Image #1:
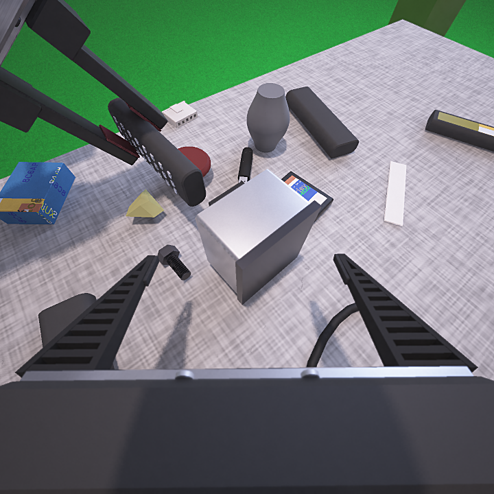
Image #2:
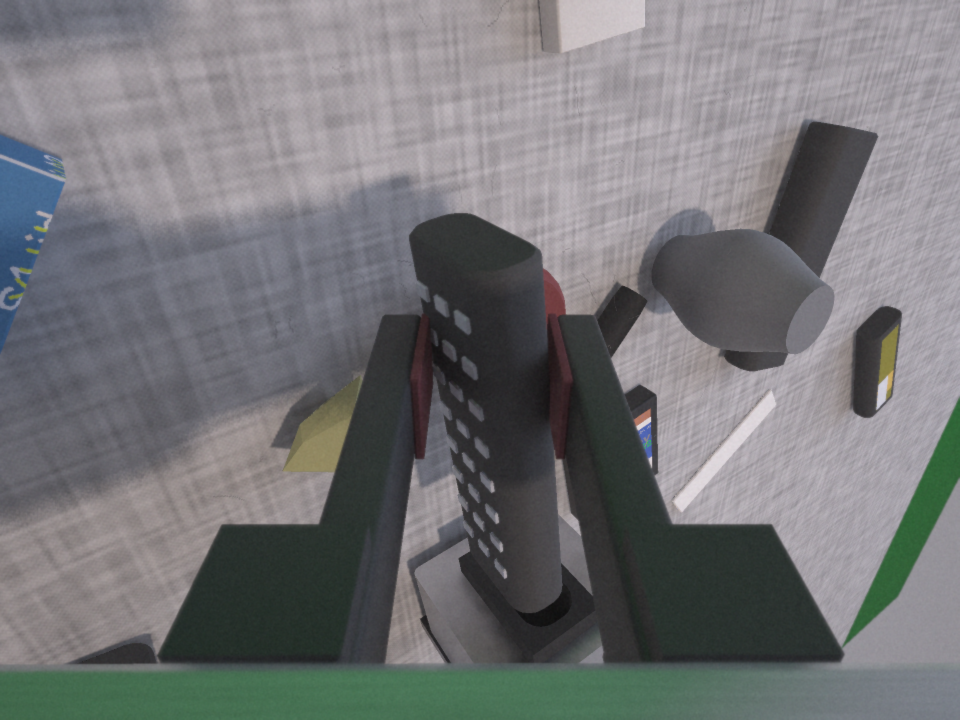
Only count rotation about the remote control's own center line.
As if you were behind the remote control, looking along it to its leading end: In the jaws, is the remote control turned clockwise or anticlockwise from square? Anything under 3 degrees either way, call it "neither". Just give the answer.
anticlockwise
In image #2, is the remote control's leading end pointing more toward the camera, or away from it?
away
